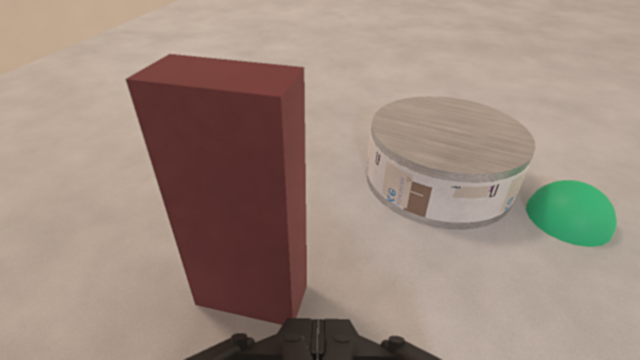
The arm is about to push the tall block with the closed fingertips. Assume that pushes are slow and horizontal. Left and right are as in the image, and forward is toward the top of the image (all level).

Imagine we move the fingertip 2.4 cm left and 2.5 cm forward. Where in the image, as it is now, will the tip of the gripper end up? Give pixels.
(257, 288)

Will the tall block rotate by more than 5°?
Yes

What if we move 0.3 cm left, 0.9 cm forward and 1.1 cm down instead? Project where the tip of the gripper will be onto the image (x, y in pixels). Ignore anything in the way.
(310, 342)

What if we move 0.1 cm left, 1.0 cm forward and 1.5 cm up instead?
(313, 298)
